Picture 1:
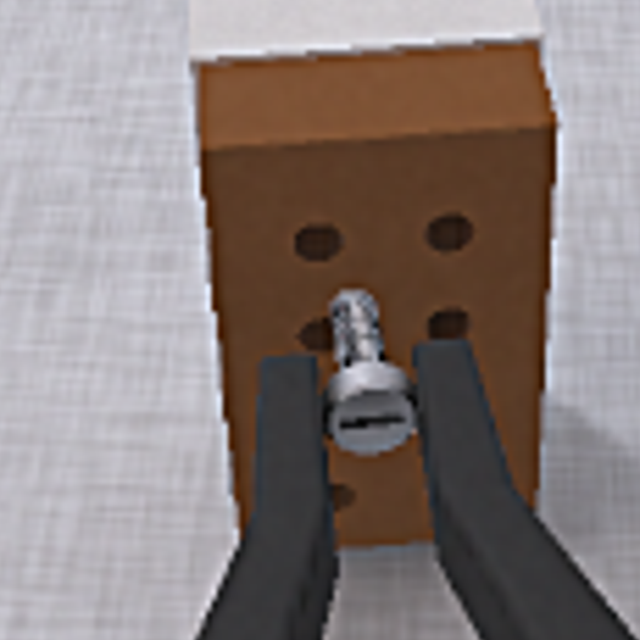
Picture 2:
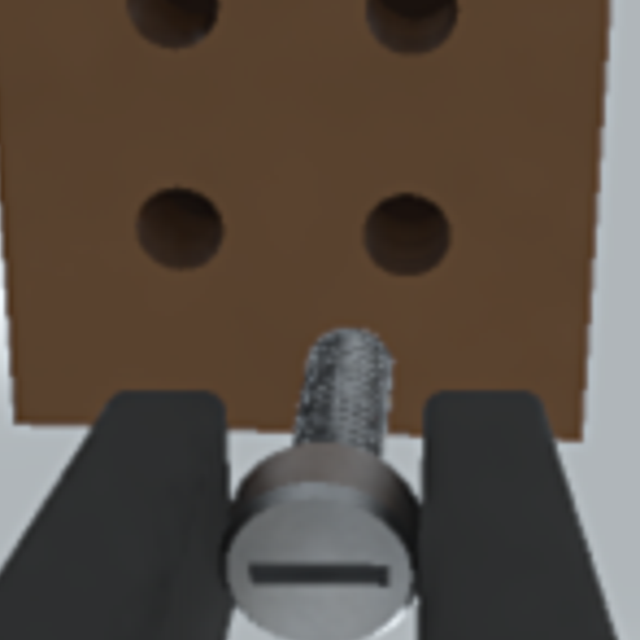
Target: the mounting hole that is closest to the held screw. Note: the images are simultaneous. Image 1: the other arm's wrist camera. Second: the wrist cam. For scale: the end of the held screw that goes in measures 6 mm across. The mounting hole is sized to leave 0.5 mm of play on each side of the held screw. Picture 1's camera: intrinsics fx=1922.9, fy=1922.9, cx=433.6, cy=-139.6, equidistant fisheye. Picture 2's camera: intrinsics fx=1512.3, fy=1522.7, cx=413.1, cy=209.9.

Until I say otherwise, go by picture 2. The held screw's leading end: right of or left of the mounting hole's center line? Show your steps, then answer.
Tip at (350,363), mounting hole at (406,235)
Gap along the axis ≈ 16.5 mm
Pushed straight in, it lands at (363,272)
Its miss has a component of 39.7 px left
Scale that way ≈ 12.73 px/mm
Offset = 39.7 / 12.73 = 3.1 mm
So: Left
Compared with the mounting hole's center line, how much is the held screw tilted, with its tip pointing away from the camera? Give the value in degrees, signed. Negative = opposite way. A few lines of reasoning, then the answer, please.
If it were straight, the held screw would be seen about 26° from end-on
It's seen about 32° from end-on
Its tail end leans 32 - 26 = 6° away from the camera, so its tip points toward the camera
So: -6
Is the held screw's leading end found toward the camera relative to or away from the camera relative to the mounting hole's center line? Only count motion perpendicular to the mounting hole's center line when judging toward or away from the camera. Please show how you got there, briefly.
Picture 2: tip at (350,363), mounting hole at (406,235)
Picture 1: tip at (353,308), mounting hole at (318,243)
Let g be the gap along the axis, d the offset away from picture 2's camera, and s the offset to the right in picture 2
s ≈ -3.1 mm
In picture 2 it looks 9.0 mm out along the axis: 0.35 g + 0.94 d + 0.04 s = 9.0
In picture 1 it looks 8.8 mm out along the axis: 0.67 g - 0.74 d - 0.09 s = 8.8
Solving: g = 16.6 mm, d = 3.5 mm
So: Away
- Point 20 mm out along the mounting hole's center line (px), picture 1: (329,346)
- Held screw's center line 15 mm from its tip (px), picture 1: (365,382)
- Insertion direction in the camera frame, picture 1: [-0.12, -0.51, 0.85]
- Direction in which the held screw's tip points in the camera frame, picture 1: [-0.14, -0.41, 0.90]
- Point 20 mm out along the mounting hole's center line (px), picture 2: (399,343)
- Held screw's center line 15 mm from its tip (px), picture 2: (330,495)
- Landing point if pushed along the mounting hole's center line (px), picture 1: (343,223)
